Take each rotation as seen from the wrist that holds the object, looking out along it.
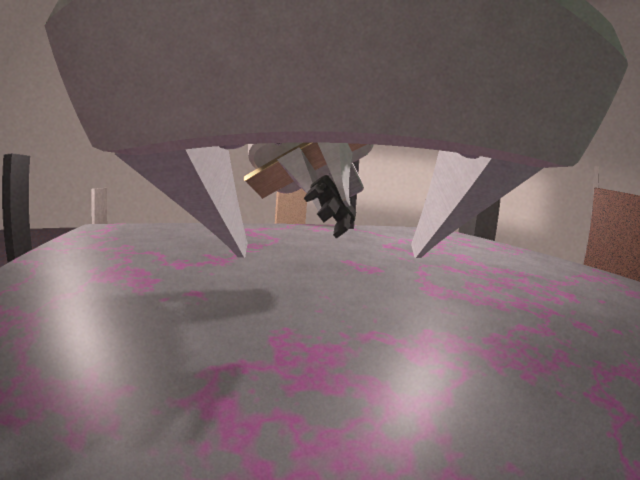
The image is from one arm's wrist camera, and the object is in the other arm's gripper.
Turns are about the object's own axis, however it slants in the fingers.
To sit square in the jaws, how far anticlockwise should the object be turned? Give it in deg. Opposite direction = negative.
11
